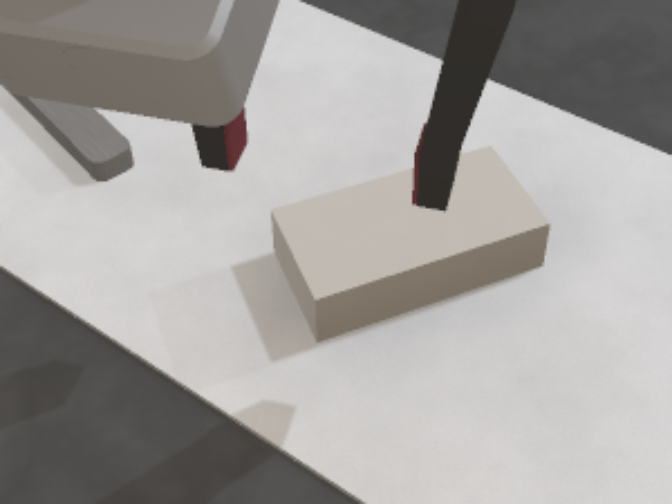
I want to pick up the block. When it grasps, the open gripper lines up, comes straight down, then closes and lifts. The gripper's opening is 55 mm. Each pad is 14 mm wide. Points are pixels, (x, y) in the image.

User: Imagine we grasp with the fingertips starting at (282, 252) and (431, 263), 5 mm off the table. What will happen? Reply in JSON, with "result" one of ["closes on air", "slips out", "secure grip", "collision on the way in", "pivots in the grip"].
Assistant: {"result": "collision on the way in"}
